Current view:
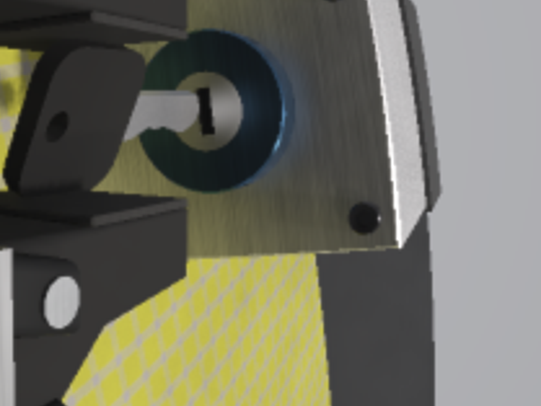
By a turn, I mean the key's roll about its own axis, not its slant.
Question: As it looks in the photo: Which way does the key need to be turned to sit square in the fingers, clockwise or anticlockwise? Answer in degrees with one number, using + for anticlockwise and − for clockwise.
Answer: 24
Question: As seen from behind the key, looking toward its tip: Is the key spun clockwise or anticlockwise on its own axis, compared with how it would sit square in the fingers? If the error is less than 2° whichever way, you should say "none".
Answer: clockwise
